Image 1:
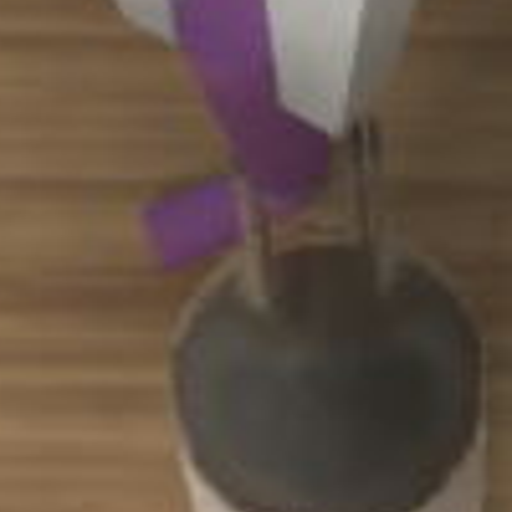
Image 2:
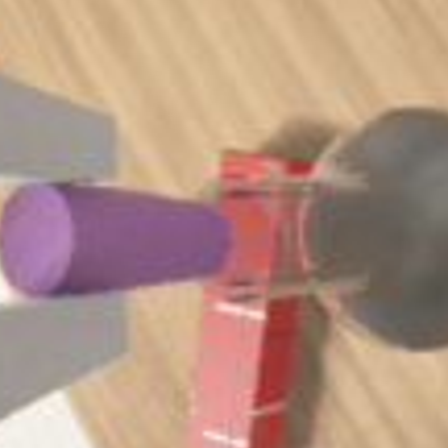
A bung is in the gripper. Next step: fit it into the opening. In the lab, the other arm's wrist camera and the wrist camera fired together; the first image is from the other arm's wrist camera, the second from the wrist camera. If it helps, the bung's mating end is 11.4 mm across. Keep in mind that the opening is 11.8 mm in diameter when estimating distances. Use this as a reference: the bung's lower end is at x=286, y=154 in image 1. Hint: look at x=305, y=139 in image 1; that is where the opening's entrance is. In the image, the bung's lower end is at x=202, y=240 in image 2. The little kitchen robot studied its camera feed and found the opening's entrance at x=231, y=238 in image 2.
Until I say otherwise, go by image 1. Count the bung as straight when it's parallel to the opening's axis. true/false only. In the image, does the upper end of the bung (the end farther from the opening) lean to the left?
true
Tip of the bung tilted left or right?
Right
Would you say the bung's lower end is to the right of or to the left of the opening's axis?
left
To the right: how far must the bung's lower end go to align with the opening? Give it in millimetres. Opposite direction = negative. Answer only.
2
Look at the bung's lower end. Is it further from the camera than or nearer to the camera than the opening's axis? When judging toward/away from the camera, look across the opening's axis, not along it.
nearer
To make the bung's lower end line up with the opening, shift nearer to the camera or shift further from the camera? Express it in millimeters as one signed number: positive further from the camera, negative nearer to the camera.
3
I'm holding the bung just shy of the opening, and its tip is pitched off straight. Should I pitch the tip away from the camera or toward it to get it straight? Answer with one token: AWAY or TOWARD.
TOWARD
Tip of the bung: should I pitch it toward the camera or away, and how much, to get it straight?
Toward, 3°
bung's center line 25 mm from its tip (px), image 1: x=243, y=23
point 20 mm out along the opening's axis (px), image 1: x=294, y=25
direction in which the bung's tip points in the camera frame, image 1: [0.10, 0.56, 0.82]
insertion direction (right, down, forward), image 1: [0.01, 0.62, 0.79]
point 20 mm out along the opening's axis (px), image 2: x=130, y=244
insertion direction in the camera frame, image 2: [0.37, -0.06, 0.93]
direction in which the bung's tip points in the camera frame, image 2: [0.47, -0.02, 0.88]
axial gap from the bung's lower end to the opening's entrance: 2 mm
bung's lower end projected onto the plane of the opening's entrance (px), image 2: x=209, y=240
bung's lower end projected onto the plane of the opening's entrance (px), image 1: x=287, y=162
